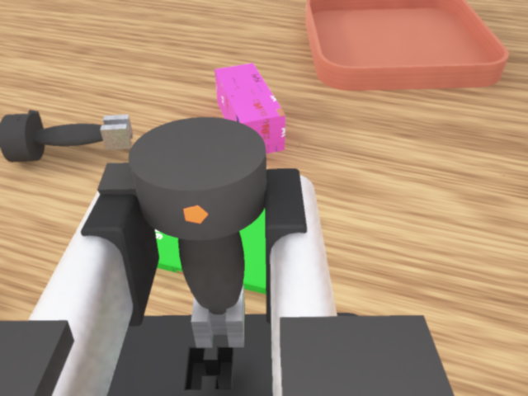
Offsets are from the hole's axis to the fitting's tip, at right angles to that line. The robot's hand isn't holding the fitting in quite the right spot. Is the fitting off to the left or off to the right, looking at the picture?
It's off to the right.
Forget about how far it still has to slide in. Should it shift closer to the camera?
Yes
